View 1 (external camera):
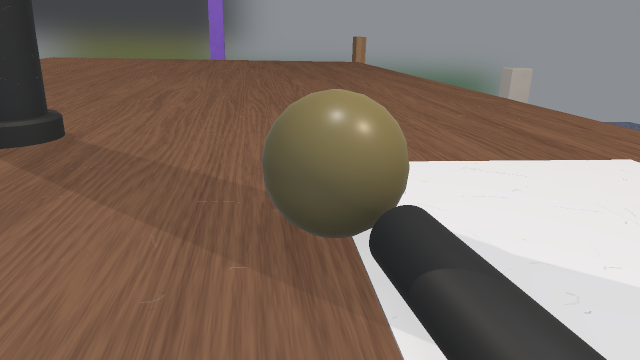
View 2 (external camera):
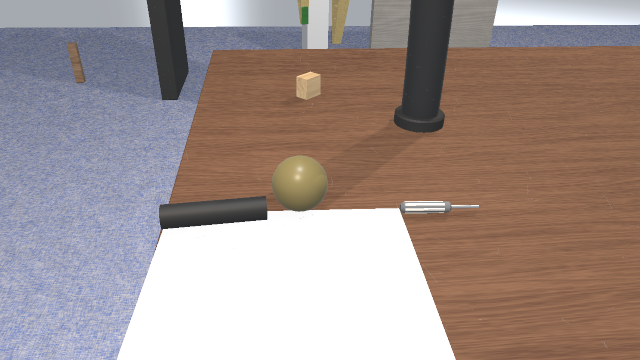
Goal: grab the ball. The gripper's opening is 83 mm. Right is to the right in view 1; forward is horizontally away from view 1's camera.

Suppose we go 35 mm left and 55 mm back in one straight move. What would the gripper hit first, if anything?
Nothing
